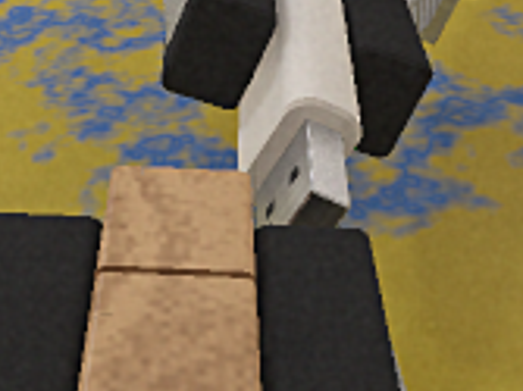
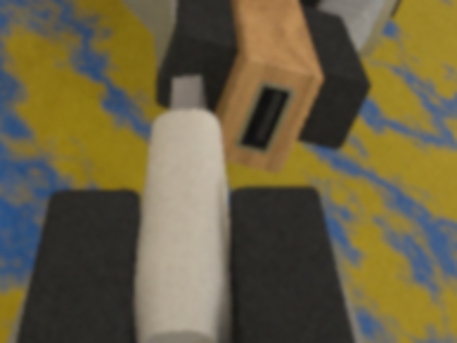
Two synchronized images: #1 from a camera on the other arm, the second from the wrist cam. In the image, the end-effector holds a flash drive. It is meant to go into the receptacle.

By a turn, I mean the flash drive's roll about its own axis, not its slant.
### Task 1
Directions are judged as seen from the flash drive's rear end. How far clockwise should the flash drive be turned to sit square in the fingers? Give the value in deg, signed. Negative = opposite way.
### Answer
+6

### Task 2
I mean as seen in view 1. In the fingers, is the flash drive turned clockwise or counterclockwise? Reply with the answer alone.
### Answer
Clockwise

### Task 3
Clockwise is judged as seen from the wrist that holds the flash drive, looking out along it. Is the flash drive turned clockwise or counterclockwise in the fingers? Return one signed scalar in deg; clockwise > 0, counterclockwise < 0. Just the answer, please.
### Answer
-6

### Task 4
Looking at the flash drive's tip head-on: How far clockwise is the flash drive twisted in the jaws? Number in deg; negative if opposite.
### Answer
+6
